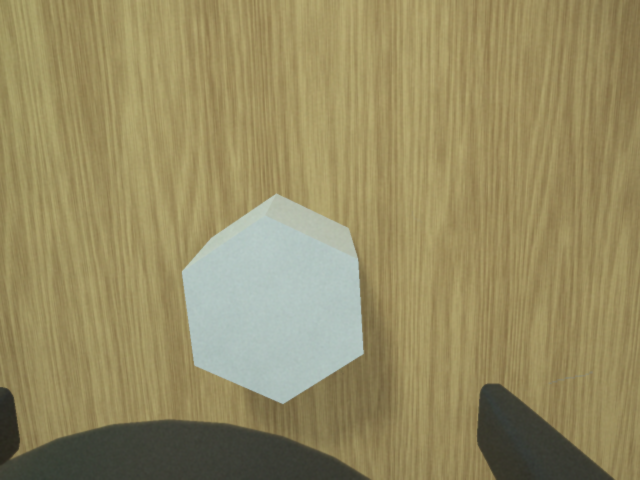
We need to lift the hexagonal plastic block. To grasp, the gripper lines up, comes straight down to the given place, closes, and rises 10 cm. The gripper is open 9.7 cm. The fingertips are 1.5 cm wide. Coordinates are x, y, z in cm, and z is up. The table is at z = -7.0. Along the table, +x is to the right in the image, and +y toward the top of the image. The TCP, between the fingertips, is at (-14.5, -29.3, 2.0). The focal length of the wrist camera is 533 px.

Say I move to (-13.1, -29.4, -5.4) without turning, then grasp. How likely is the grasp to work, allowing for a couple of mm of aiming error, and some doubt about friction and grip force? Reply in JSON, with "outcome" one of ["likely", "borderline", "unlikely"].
{"outcome": "likely"}

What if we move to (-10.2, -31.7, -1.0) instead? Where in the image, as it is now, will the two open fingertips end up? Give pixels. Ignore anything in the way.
(245, 436) and (594, 433)
